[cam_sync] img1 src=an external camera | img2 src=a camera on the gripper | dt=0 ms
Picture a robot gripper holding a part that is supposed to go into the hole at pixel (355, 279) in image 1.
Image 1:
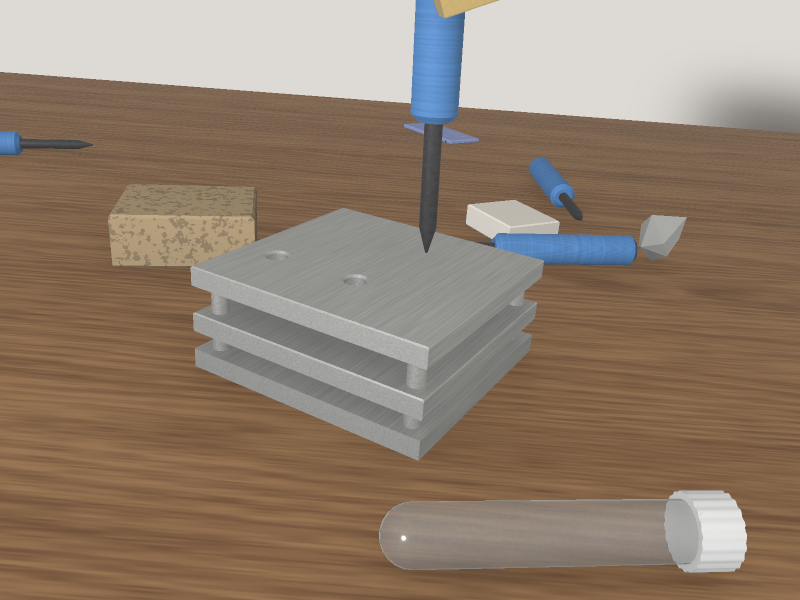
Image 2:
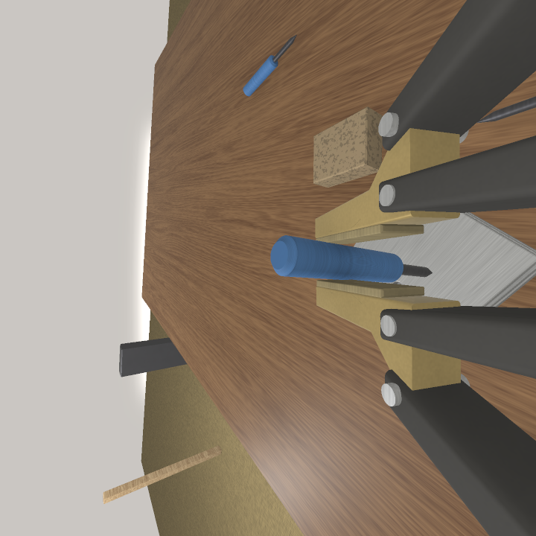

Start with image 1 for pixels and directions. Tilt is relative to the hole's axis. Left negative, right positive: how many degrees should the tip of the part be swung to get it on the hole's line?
-2°

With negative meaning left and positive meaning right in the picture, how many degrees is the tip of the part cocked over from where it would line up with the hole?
2°

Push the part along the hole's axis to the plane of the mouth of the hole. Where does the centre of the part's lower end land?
x=424, y=267

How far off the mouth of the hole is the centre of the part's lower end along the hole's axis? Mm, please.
5 mm

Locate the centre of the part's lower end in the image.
x=426, y=252

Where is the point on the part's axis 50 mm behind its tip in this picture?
x=436, y=73

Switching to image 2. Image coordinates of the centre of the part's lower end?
x=431, y=272

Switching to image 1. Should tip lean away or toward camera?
away

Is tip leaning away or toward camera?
toward

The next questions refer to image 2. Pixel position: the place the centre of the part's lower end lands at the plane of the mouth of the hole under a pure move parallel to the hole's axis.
x=435, y=272

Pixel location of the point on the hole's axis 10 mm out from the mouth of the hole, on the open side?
x=387, y=287

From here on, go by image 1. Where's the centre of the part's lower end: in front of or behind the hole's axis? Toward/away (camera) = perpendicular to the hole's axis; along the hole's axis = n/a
Behind

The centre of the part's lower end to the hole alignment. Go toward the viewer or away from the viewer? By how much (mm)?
Toward, 12 mm

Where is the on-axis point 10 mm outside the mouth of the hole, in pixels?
x=356, y=246

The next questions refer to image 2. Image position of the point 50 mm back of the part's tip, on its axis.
x=374, y=266

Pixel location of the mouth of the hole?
x=396, y=287
